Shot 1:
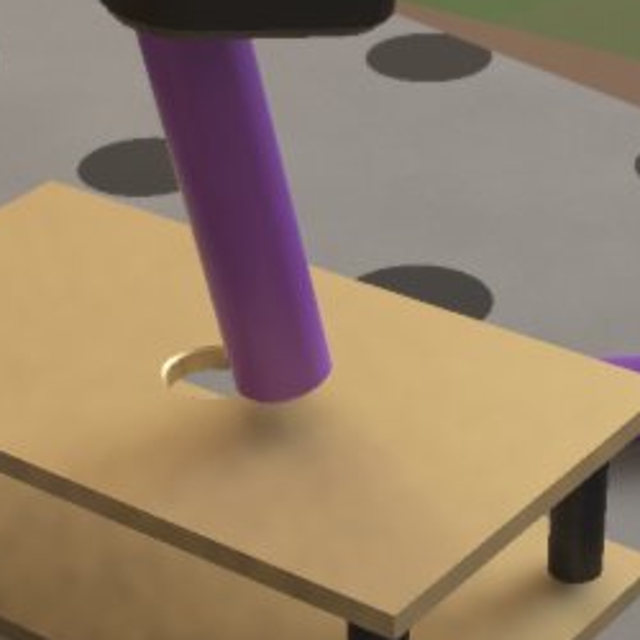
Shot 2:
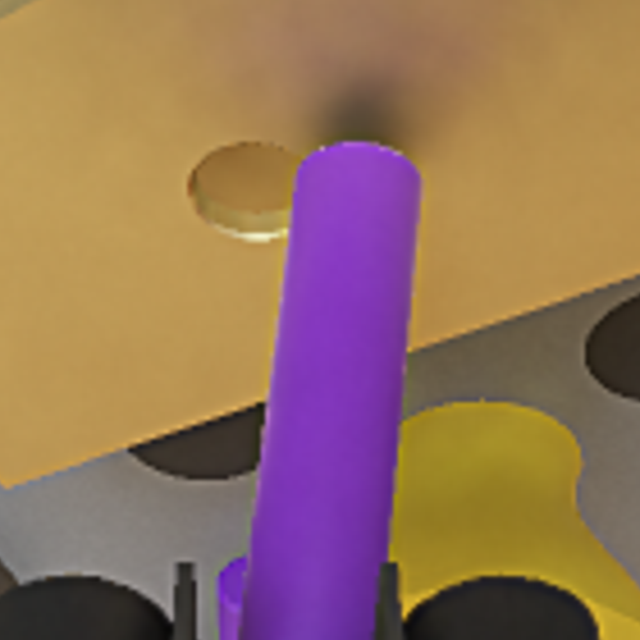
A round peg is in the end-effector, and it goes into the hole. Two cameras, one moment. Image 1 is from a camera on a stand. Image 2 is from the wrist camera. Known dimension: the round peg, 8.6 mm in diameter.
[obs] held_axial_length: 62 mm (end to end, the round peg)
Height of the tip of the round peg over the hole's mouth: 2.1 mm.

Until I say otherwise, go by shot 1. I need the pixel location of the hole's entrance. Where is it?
(214, 371)
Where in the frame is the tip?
(285, 380)
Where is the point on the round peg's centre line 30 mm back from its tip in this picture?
(200, 60)
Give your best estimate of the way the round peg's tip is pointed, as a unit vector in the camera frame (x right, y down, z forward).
[0.23, 0.79, 0.57]
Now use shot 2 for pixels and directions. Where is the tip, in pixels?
(359, 175)
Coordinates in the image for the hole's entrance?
(253, 192)
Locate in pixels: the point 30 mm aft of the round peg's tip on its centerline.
(315, 581)
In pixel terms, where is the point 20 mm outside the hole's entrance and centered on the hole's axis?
(236, 414)
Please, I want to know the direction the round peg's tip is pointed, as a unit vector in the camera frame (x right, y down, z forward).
[0.13, -0.92, 0.36]
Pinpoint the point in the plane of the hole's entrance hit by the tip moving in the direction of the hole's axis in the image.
(360, 153)
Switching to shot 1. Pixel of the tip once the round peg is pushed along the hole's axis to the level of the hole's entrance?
(286, 401)
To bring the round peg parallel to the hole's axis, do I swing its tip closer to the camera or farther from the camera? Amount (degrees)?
0°
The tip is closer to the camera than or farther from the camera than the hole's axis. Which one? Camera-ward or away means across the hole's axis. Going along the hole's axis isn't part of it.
Closer
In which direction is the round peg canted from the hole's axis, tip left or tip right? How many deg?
Right, 11°
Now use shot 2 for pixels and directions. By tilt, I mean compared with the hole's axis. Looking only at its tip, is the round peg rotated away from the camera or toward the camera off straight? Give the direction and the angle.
Toward the camera, 11°
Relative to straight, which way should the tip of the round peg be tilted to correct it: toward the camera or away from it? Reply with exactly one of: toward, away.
away
